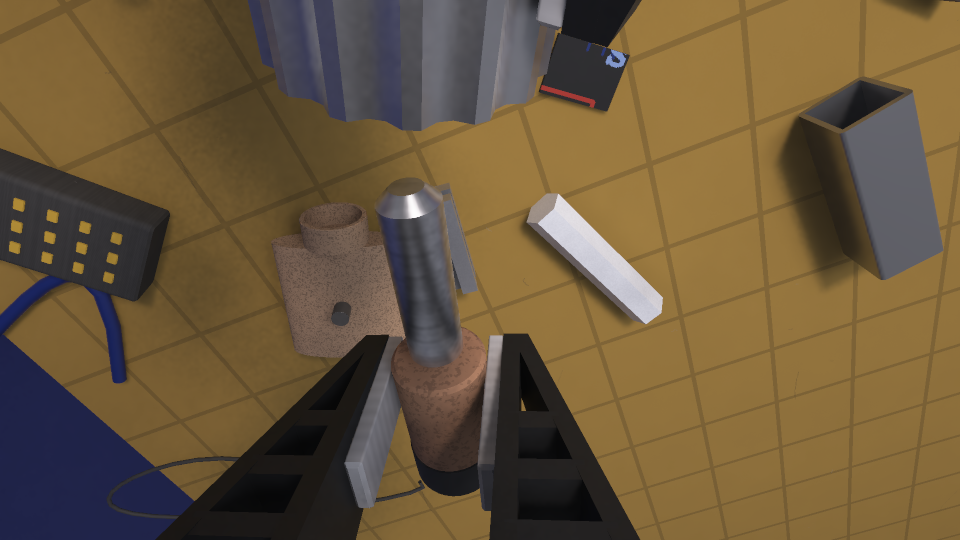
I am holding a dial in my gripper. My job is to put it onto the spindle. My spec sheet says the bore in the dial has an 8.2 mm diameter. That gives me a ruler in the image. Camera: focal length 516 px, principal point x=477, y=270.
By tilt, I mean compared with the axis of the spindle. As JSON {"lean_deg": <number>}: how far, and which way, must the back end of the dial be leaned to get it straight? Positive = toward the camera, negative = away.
{"lean_deg": -12}

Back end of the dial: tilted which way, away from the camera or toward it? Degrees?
Toward the camera, 12°

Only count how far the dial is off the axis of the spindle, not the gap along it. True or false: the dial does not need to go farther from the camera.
True

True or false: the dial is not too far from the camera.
False

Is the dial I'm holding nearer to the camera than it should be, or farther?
It's farther than it should be.

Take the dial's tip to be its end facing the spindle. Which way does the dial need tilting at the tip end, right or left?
Right

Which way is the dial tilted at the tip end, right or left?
Left

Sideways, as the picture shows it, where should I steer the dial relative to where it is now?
Further left

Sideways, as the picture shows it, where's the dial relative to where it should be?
Too far right

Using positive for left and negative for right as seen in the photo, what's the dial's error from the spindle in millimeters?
-2.8 mm
